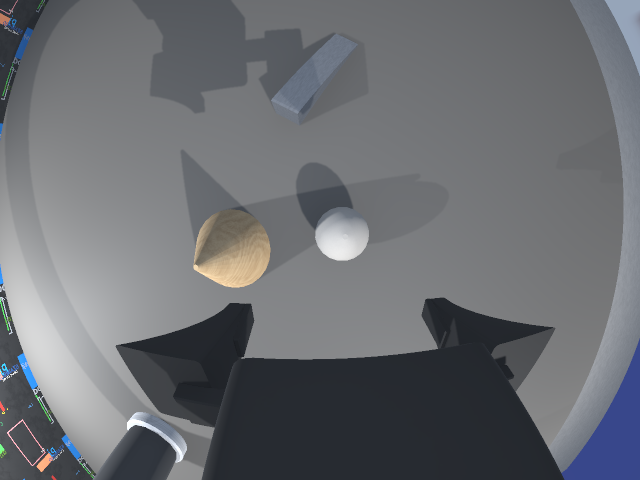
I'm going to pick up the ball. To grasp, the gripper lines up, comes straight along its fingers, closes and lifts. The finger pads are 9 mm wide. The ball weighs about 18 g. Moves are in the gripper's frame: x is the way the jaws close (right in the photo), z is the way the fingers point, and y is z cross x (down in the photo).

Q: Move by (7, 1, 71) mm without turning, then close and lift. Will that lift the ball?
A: No
